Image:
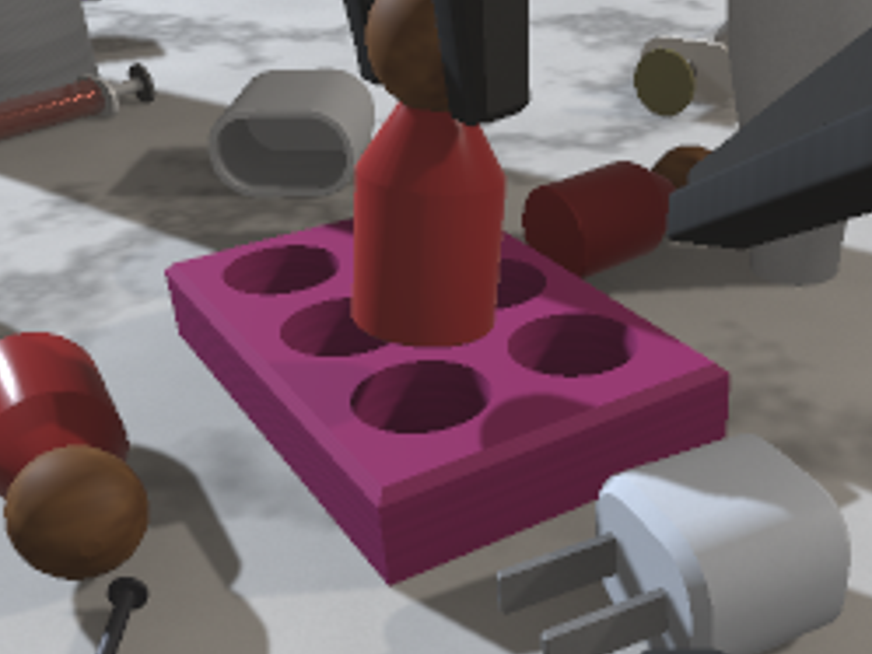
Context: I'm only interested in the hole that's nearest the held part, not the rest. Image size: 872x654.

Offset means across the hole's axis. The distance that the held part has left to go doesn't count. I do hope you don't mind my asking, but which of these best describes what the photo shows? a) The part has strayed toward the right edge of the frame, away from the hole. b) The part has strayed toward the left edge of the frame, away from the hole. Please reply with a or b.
a

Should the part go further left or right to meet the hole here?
left

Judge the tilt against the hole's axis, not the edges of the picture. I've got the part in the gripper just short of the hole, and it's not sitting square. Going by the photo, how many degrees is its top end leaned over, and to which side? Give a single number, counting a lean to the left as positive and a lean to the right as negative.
-8°

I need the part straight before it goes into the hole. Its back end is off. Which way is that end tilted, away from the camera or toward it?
Away from the camera.
